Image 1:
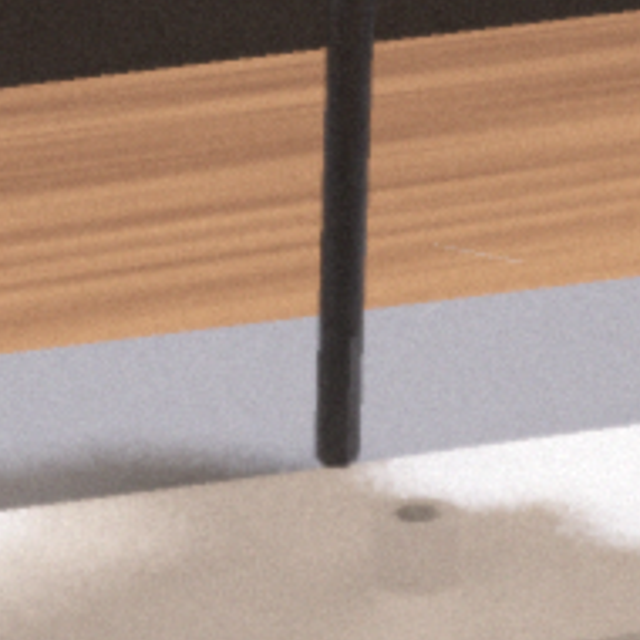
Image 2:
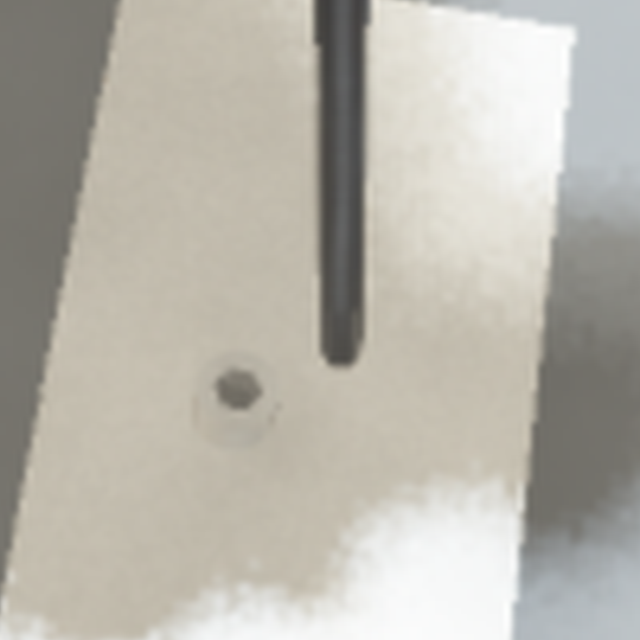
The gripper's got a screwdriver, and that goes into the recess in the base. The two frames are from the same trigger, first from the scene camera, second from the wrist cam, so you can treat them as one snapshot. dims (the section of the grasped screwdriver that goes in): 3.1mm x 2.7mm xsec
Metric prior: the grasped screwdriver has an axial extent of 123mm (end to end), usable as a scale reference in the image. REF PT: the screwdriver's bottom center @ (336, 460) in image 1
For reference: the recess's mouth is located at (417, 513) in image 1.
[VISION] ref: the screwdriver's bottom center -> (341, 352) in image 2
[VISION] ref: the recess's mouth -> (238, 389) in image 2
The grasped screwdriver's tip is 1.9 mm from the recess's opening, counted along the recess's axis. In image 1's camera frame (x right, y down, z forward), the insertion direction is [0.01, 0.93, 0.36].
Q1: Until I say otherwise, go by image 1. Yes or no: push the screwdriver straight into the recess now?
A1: No. Swing the screwdriver's top 2.3° to the left and 7.2° further from the camera, pivoting on its bottom. Turn it 7.2° clockwise, as seen from its top. Shift the screwdriver 5.4 mm to the right and 5.2 mm nearer to the camera. Then slide it straight in.
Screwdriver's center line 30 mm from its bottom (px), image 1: (349, 50)
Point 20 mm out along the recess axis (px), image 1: (415, 229)
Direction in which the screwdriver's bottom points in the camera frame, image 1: [-0.03, 0.88, 0.47]
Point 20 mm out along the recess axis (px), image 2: (268, 276)
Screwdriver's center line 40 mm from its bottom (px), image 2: (342, 77)
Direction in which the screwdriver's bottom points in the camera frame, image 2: [-0.02, 0.62, 0.79]
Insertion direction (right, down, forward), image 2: [-0.15, 0.60, 0.79]
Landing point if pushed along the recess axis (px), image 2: (337, 362)
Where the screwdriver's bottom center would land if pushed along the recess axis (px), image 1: (337, 486)
